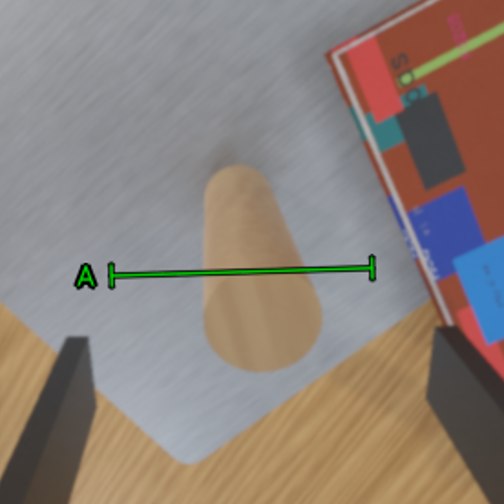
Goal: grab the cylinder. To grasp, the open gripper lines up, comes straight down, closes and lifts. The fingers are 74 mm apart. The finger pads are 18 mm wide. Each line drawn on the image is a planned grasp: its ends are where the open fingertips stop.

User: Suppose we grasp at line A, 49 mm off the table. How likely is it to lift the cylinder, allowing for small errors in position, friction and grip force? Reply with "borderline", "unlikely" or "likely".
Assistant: unlikely
